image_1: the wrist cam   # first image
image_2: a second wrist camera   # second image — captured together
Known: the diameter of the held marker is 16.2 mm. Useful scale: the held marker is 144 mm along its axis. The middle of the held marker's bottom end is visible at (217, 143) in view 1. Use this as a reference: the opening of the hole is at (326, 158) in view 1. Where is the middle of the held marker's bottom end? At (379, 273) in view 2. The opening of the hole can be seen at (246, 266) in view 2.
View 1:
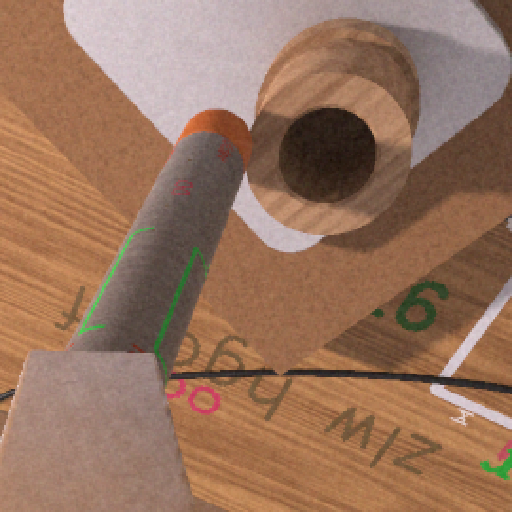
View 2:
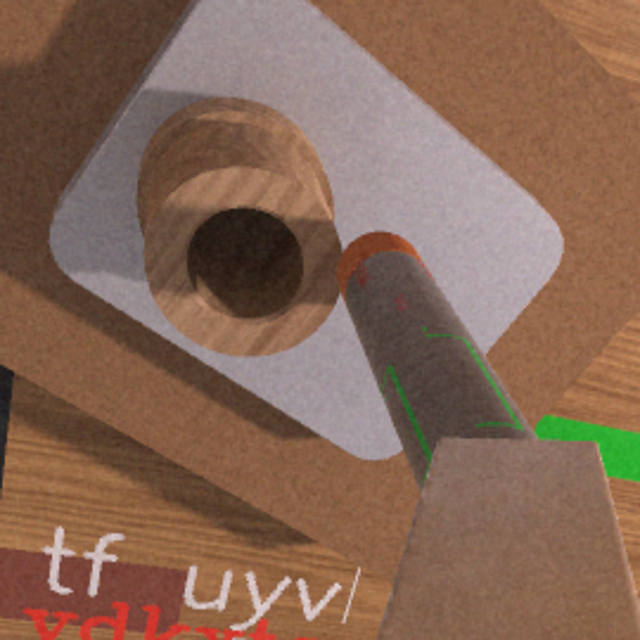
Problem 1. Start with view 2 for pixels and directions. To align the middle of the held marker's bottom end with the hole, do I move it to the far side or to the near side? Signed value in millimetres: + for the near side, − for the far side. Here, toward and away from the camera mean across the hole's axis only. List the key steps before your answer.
View 2: leading end at (379, 273), hole at (246, 266)
View 1: leading end at (217, 143), hole at (326, 158)
Let g be the gap along the axis, d the offset away from view 2's camera, and s the offset to the right in view 2
s ≈ 23.5 mm
In view 2 it looks 3.5 mm out along the axis: 0.33 g + 0.93 d - 0.15 s = 3.5
In view 1 it looks 0.0 mm out along the axis: 0.31 g - 0.93 d + 0.2 s = 0.0
Solving: g = 3.6 mm, d = 6.3 mm
Final answer: 6.3
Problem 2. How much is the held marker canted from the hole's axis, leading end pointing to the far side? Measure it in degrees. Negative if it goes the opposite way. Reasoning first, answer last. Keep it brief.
Leading end at (379, 273)
50 mm back along its center line: (427, 366)
If it were straight, that would be at (427, 387)
The difference has a component of 19.5 px to the near side
At about 5.94 px/mm, that's 19.5 / 5.94 = 3.3 mm
Its rear end leans asin(3.3 / 50) = 4° that way, so its leading end points to the far side
Final answer: 4
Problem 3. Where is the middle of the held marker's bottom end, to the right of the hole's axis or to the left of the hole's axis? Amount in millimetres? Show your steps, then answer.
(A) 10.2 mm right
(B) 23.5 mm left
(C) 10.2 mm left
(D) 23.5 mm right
Leading end at (379, 273), hole at (246, 266)
Gap along the axis ≈ 3.5 mm
Pushed straight in, it lands at (376, 266)
Its miss has a component of 125.0 px right
Scale that way ≈ 5.32 px/mm
Offset = 125.0 / 5.32 = 23.5 mm
Final answer: D
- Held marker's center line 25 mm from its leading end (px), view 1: (196, 189)
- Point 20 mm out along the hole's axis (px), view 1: (320, 189)
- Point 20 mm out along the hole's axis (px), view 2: (252, 306)
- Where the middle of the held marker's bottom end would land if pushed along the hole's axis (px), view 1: (219, 138)
